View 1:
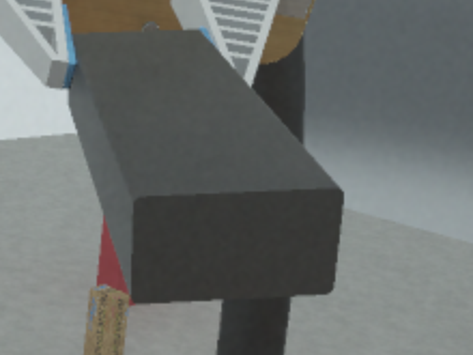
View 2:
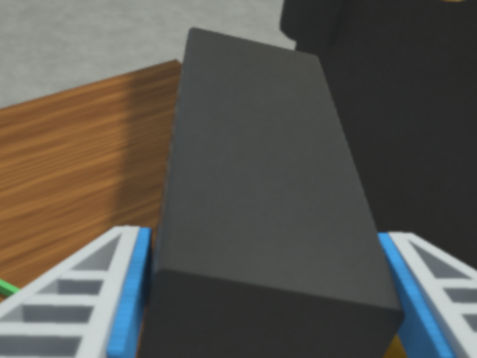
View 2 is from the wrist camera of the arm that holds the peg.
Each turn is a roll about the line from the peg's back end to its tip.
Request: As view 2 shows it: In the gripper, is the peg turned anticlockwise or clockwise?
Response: clockwise
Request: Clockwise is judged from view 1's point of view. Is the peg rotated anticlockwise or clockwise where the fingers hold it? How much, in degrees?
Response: 11° anticlockwise
